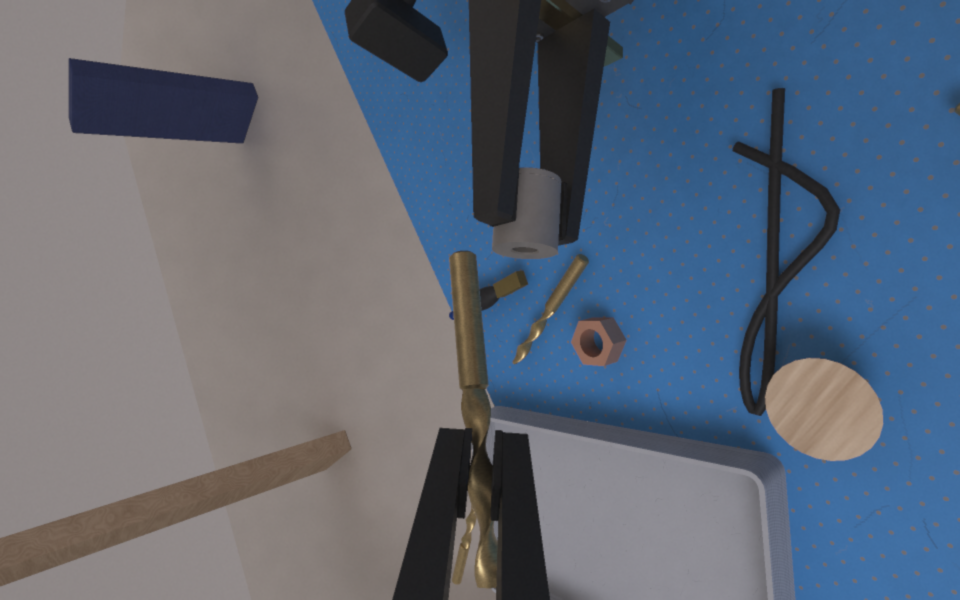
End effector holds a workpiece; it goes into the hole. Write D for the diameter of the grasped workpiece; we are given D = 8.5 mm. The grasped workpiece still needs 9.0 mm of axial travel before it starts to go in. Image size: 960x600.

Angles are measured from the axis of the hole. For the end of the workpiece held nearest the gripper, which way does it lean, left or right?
right
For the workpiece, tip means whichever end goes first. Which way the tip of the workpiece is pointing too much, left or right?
It points too much to the left.
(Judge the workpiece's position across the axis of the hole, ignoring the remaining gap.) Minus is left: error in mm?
-20.5 mm
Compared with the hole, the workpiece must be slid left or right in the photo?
Right
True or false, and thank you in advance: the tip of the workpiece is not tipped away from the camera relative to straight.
False
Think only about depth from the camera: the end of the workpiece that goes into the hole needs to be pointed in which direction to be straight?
Toward the camera
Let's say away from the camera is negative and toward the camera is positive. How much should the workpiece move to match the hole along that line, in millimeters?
-24.6 mm
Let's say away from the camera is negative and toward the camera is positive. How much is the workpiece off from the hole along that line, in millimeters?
+24.6 mm
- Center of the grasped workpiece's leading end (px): (462, 254)
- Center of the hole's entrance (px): (524, 250)
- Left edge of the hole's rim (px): (512, 250)
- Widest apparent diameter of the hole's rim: 25 px
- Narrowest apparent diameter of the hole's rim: 7 px
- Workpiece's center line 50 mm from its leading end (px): (476, 418)
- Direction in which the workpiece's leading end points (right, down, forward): [-0.09, -0.95, 0.29]
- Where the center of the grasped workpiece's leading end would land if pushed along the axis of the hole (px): (464, 226)
